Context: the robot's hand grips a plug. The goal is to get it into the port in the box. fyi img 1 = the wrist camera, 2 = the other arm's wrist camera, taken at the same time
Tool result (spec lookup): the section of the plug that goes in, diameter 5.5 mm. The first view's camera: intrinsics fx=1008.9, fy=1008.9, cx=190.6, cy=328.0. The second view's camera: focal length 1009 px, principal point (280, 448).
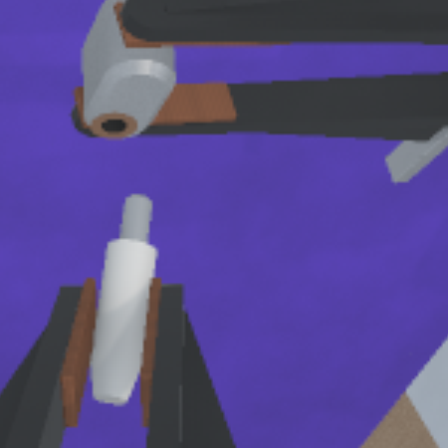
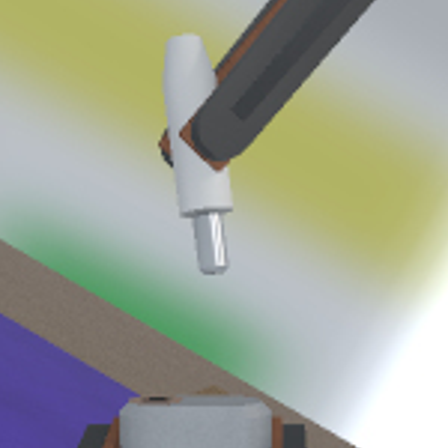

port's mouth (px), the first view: (114, 125)
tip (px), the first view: (139, 198)
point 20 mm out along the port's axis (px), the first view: (117, 207)
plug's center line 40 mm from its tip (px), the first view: (111, 391)
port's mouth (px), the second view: (156, 400)
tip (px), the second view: (214, 273)
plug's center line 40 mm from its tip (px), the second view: (185, 50)
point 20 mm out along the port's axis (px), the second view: (153, 293)
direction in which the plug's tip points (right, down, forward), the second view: [0.13, 0.99, 0.07]
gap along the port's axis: 24 mm
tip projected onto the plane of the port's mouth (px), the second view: (216, 400)
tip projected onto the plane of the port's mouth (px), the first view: (134, 97)
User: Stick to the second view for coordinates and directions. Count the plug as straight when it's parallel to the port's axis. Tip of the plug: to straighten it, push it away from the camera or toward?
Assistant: Away
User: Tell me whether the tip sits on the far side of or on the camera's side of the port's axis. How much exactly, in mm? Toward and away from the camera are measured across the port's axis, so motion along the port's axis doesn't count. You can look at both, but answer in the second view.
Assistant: camera's side, 2 mm
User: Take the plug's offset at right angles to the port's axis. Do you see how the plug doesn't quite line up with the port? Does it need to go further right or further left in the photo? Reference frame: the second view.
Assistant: It needs to go further left.
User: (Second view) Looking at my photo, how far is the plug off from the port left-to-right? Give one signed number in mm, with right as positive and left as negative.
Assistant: +11 mm
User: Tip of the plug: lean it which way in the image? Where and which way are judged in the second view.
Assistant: Left
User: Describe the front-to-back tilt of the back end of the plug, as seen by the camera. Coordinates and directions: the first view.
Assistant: Leaning away from the camera
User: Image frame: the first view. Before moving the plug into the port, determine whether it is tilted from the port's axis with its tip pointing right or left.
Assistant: right
